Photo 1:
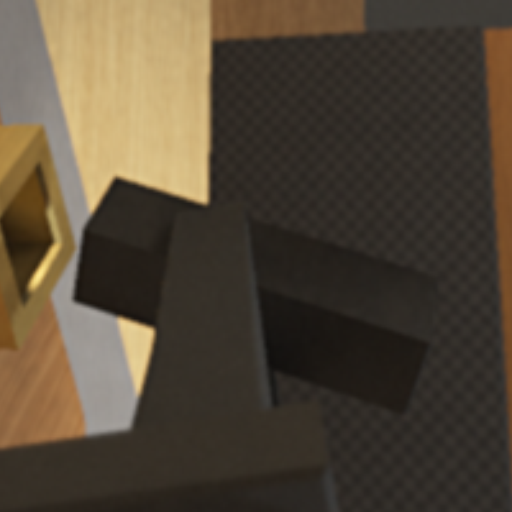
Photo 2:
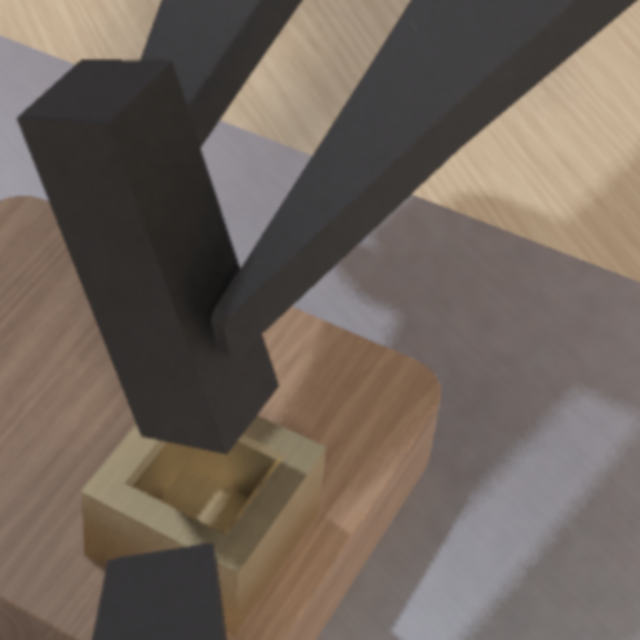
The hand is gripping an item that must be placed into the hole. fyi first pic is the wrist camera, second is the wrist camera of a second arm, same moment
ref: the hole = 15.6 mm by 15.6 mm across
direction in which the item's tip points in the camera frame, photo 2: [0.30, 0.82, 0.48]
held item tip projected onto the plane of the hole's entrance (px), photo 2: (209, 464)

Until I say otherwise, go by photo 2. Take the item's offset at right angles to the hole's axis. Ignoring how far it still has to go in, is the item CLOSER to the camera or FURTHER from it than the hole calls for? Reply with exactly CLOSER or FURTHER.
FURTHER

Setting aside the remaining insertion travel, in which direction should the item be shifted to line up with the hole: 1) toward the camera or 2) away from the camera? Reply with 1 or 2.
1
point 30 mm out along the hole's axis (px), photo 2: (210, 329)

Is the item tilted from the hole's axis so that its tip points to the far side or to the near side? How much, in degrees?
near side, 11°

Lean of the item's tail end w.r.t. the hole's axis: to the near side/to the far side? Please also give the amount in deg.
far side, 11°
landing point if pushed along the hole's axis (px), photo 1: (29, 236)
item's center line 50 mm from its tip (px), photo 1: (394, 335)
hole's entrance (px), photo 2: (205, 469)

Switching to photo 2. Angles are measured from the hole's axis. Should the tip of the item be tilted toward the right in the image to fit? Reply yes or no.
no

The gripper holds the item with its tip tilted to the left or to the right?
The tip is tilted to the right.
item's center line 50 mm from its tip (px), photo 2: (104, 117)
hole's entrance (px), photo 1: (31, 232)
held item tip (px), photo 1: (93, 236)
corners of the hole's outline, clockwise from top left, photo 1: (39, 167), (59, 242), (24, 301), (0, 221)
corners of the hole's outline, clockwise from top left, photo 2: (187, 413), (277, 456), (224, 528), (132, 482)
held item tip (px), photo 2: (211, 413)

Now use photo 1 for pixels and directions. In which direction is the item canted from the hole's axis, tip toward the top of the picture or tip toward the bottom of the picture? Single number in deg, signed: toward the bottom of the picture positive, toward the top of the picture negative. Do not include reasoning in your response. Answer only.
-17
